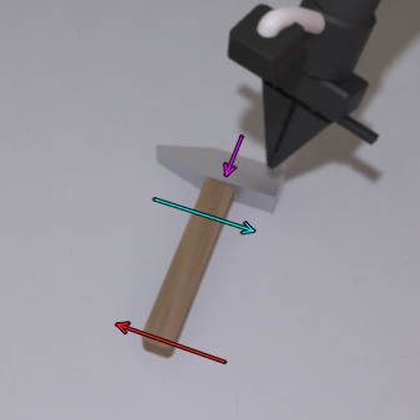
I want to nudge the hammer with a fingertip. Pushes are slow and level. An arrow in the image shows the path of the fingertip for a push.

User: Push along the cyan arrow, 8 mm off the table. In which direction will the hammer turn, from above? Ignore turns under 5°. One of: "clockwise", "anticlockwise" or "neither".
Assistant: anticlockwise
